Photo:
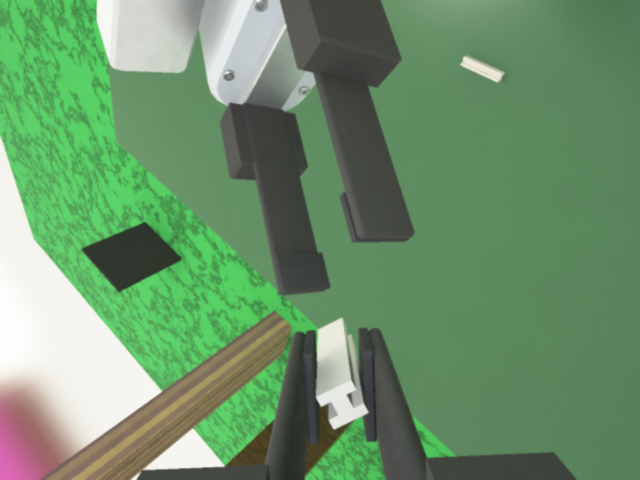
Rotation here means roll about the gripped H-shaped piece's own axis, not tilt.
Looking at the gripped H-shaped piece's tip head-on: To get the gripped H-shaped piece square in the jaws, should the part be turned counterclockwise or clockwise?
Counterclockwise
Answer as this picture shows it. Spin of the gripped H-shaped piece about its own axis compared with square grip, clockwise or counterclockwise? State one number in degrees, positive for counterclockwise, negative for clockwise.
25
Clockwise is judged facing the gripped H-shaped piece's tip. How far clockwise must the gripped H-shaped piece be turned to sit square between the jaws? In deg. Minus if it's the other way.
-25
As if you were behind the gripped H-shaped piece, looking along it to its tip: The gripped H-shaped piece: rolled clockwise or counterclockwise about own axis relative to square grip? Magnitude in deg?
25° counterclockwise
